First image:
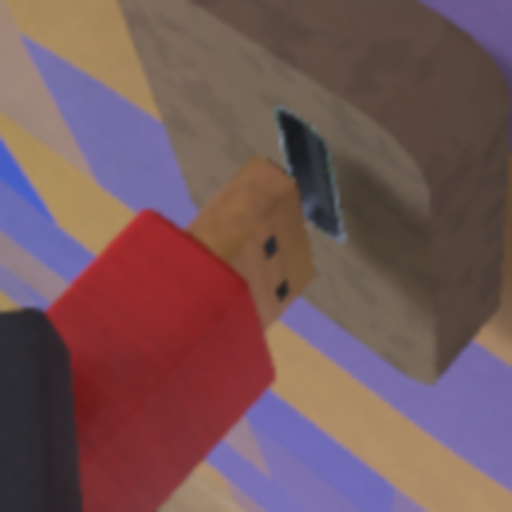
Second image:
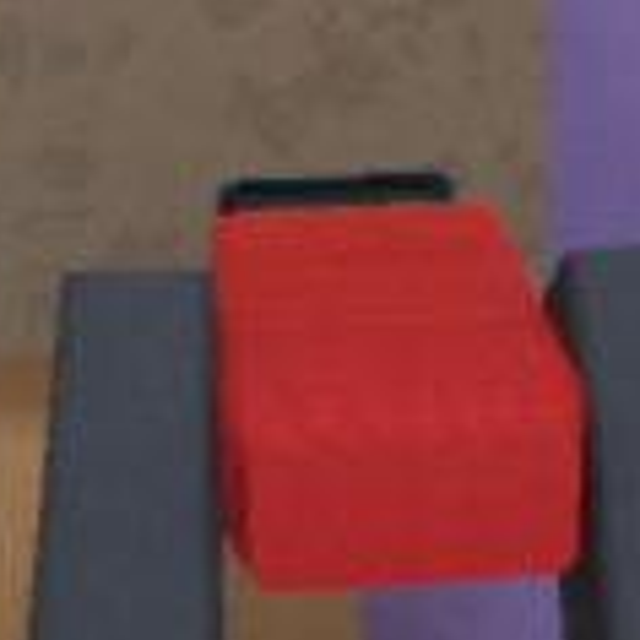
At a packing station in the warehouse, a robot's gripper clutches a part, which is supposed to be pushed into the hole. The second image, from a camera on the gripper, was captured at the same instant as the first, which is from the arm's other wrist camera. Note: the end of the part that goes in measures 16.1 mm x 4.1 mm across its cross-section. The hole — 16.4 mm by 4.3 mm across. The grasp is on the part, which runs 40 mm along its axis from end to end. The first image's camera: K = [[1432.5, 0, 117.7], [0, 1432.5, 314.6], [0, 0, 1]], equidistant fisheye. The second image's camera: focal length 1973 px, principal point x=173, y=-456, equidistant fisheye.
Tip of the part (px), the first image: x=288, y=217
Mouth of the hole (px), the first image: x=311, y=177
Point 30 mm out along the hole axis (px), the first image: x=23, y=489
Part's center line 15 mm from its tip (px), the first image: x=145, y=372
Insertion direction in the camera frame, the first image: [0.67, -0.72, 0.16]
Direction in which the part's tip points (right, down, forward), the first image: [0.67, -0.72, 0.16]
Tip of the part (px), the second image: x=344, y=233
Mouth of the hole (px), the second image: x=336, y=204
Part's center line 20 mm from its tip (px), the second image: x=373, y=351
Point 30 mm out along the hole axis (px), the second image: x=381, y=385
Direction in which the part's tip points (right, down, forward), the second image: [0.00, -0.01, 1.00]
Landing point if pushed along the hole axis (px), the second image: x=339, y=216
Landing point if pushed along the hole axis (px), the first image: x=319, y=182
